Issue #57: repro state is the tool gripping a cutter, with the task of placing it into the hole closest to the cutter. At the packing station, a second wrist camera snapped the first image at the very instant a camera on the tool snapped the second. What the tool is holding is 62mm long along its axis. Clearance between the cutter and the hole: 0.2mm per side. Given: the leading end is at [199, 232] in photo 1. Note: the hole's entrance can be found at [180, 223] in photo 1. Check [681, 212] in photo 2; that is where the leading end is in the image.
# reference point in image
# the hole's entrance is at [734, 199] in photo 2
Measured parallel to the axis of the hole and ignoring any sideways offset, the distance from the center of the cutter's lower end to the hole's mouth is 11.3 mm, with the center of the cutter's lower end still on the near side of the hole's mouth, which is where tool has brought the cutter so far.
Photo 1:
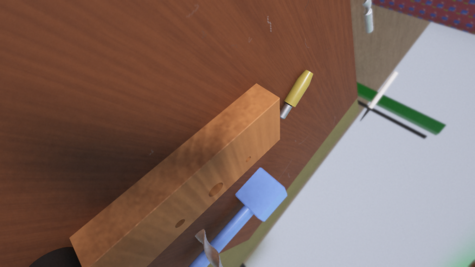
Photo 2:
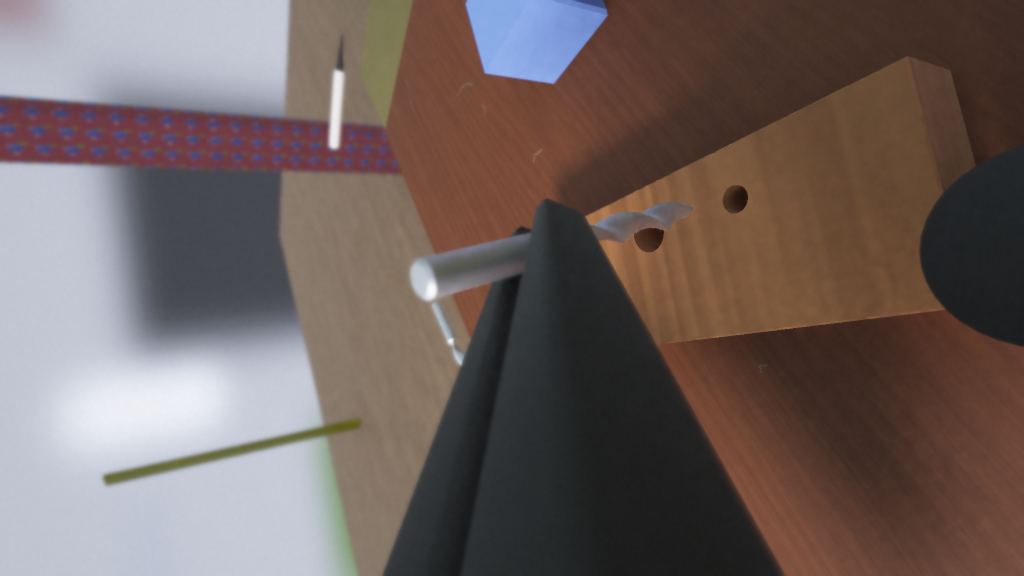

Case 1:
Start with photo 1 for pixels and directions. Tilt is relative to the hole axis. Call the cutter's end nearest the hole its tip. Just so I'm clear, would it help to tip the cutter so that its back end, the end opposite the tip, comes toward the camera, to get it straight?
No
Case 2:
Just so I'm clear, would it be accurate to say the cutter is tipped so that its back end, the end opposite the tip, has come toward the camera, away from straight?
Yes
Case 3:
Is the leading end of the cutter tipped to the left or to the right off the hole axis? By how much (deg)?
8 deg right
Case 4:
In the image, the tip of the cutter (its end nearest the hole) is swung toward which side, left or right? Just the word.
right
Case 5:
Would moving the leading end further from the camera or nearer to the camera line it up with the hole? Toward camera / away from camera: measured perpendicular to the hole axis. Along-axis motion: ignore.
further
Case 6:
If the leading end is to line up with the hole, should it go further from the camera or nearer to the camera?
further
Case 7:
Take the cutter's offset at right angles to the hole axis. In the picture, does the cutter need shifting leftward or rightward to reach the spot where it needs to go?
It needs shifting leftward.
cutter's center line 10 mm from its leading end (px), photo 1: [209, 249]
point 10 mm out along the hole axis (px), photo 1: [191, 238]
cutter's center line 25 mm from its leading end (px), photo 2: [602, 232]
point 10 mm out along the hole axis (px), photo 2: [703, 199]
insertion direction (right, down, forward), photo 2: [0.85, -0.10, 0.52]
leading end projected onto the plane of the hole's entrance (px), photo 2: [717, 212]
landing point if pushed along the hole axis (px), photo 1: [186, 216]
